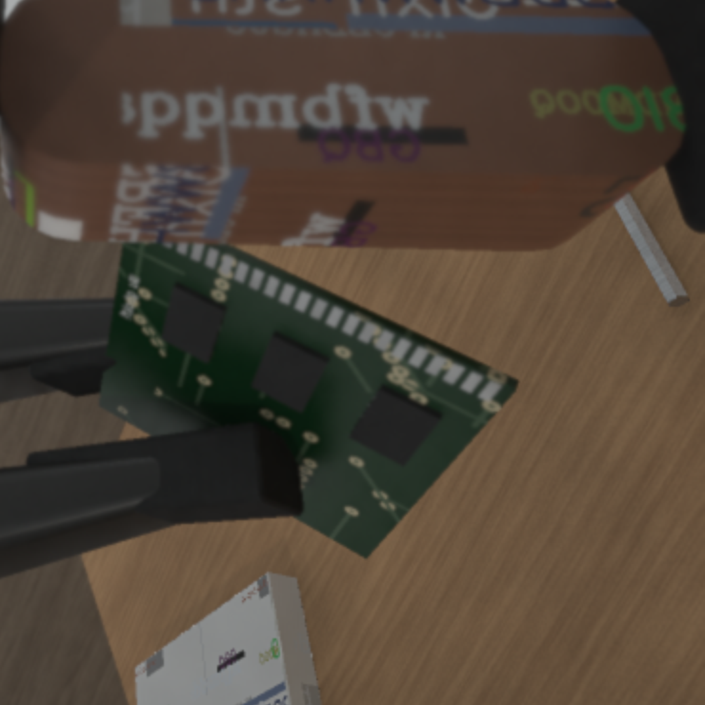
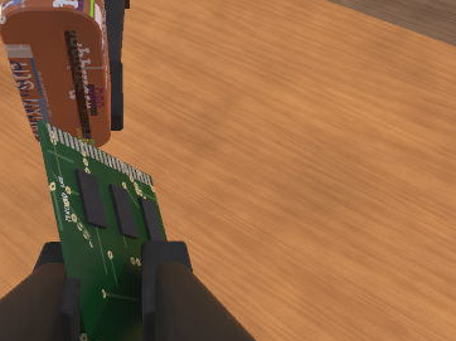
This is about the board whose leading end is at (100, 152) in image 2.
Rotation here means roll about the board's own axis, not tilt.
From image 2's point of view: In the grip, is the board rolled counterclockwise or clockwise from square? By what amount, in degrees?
Counterclockwise, 31°

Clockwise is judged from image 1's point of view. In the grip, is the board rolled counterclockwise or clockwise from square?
Clockwise

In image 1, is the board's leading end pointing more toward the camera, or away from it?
Toward

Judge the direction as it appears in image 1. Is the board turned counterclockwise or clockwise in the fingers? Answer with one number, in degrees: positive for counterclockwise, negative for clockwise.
-31
